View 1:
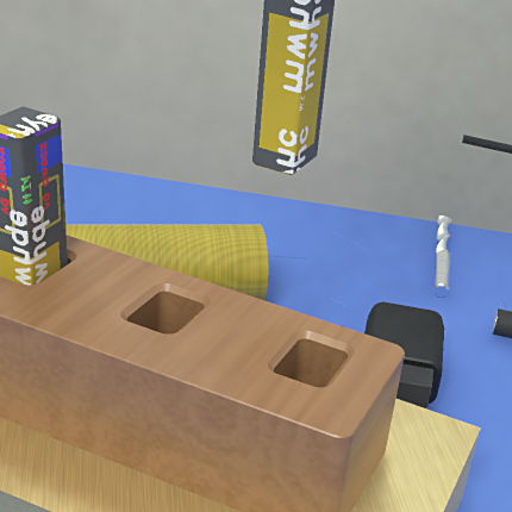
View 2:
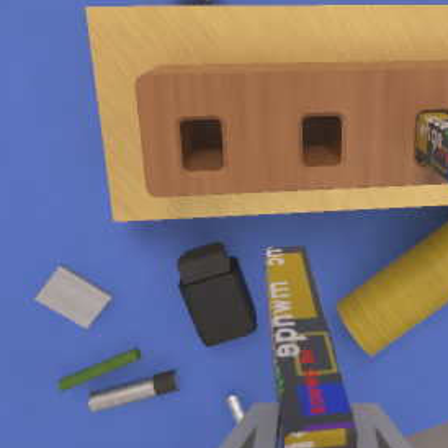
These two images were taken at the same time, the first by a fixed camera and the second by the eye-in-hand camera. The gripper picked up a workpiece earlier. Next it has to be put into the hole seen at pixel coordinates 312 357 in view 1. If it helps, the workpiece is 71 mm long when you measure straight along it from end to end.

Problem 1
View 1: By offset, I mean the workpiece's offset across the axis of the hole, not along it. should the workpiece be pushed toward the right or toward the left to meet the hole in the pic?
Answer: toward the right
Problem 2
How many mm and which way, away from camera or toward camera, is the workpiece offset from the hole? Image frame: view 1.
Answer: 36.7 mm away from the camera.
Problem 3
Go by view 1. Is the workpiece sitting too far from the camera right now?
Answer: Yes
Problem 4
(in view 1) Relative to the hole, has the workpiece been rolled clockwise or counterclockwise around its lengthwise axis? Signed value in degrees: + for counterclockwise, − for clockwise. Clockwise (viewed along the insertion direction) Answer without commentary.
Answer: 0
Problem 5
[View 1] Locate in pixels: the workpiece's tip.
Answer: (285, 160)
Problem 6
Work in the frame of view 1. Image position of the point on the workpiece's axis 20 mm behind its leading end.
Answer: (292, 84)
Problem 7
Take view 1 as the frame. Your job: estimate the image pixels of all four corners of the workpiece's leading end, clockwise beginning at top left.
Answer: (253, 164), (279, 146), (314, 156), (291, 175)
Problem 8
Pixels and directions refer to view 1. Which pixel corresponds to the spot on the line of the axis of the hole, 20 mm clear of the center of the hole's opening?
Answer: (321, 288)
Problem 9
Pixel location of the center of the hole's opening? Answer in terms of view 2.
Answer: (201, 146)
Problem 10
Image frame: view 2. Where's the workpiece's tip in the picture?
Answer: (286, 270)
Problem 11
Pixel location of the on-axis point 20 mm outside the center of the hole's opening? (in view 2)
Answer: (196, 162)
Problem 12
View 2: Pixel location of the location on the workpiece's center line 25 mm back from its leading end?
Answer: (294, 317)
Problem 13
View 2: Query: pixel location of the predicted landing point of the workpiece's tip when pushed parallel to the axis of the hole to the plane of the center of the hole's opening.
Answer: (278, 225)
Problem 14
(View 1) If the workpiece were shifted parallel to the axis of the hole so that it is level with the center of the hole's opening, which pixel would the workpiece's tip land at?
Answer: (274, 276)
